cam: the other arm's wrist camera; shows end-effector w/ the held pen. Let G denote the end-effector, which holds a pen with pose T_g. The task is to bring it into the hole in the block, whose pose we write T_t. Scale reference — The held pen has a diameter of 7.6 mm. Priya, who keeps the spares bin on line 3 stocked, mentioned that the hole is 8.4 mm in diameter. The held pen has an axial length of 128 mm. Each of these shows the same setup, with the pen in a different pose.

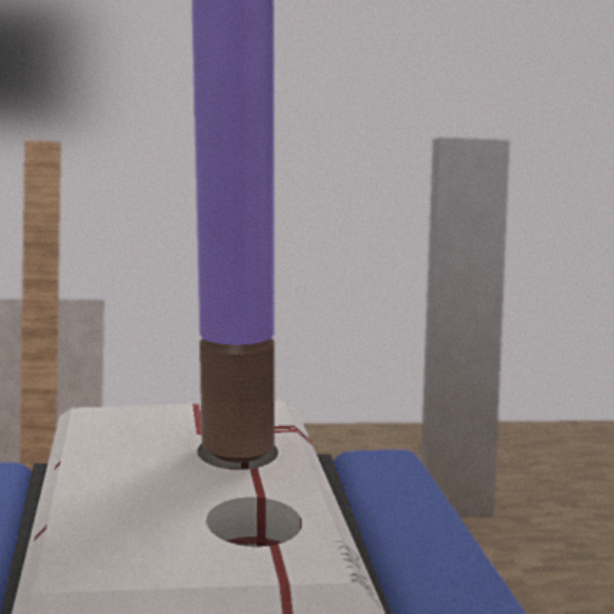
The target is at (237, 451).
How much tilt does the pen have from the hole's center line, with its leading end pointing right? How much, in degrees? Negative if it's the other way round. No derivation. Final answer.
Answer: 0

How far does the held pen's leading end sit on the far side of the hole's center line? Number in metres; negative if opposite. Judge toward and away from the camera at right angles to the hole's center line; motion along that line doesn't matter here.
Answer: -0.0002

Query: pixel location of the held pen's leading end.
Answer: (238, 450)

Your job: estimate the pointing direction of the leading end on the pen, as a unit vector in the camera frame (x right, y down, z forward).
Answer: [0.03, 0.97, 0.23]

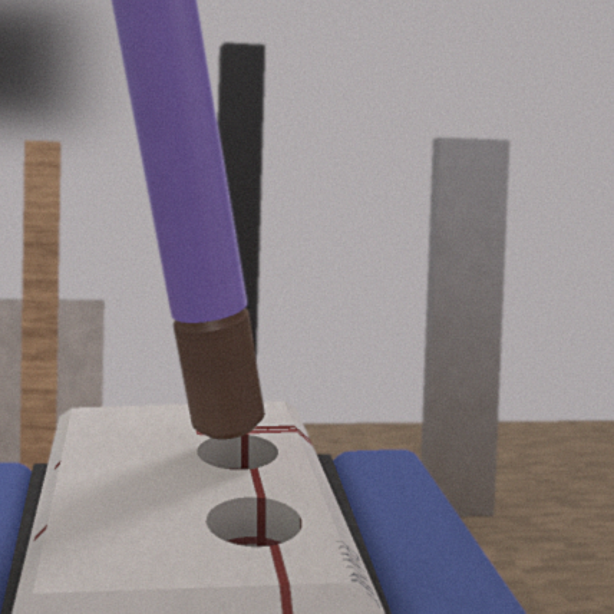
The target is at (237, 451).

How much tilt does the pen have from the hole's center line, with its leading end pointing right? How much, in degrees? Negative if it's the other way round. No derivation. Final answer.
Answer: 9

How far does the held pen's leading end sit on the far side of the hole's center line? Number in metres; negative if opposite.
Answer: -0.0011

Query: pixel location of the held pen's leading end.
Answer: (229, 426)

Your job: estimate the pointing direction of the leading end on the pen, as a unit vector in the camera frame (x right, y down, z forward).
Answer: [0.18, 0.95, 0.26]

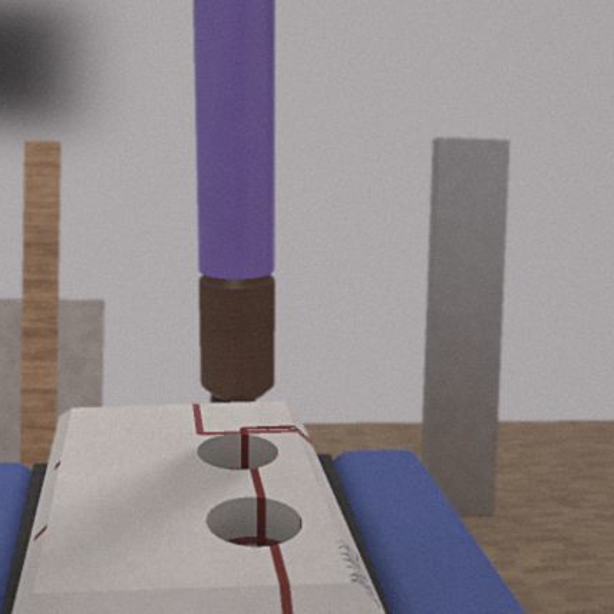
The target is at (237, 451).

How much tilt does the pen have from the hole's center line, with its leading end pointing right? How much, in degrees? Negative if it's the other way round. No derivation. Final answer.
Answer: 0

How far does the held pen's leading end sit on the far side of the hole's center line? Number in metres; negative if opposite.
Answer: 0.0001

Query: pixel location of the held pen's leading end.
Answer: (237, 391)

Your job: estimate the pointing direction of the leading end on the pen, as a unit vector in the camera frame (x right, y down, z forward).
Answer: [0.03, 0.97, 0.24]

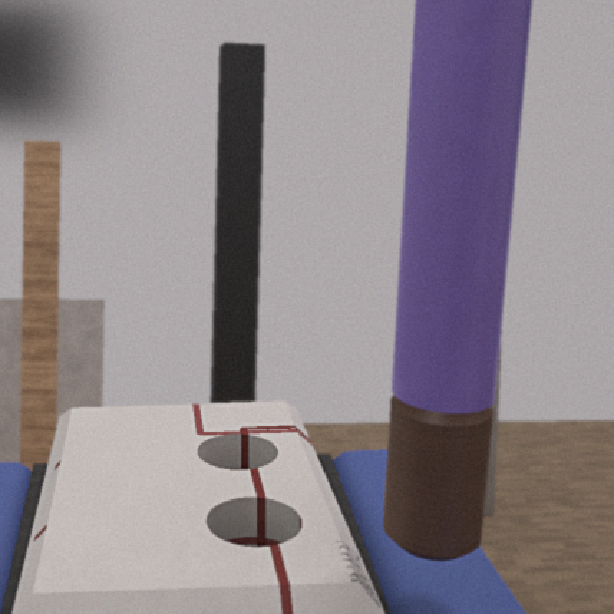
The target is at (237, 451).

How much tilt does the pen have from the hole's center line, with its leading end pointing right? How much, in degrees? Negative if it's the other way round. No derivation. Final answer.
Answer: -1

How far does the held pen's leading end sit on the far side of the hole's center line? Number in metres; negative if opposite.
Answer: -0.0173

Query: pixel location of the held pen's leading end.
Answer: (430, 541)

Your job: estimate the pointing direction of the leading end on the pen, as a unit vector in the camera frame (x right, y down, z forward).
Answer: [0.01, 0.97, 0.25]
